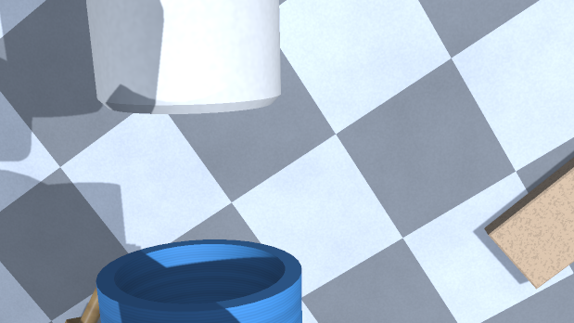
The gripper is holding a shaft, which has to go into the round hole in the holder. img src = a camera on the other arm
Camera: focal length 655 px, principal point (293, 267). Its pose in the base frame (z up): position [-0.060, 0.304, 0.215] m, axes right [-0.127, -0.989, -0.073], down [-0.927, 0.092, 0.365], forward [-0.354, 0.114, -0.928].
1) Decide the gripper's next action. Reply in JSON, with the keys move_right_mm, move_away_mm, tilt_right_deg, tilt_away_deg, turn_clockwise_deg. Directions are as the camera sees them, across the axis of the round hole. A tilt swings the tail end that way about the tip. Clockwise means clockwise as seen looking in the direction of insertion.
{"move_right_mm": -0.2, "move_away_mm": 0.0, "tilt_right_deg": 0, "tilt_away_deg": 0, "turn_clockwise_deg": 0}

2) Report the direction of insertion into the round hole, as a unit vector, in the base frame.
[-0.99, 0.12, 0.02]

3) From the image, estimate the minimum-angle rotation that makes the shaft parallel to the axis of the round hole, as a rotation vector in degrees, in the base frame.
[0, 0, 0]

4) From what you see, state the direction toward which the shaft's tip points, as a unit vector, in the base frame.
[-0.99, 0.11, 0.02]

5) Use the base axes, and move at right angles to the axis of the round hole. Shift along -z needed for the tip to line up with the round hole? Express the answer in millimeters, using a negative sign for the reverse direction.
0

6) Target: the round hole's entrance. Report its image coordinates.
(200, 270)

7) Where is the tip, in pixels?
(191, 103)

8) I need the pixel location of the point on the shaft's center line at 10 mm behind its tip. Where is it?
(186, 22)

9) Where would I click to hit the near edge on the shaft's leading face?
(192, 113)

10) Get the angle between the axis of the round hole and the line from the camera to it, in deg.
70

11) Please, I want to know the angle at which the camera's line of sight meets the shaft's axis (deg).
84

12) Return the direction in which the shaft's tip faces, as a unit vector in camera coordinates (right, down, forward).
[0.01, 0.94, 0.34]

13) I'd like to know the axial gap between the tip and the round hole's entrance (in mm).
23
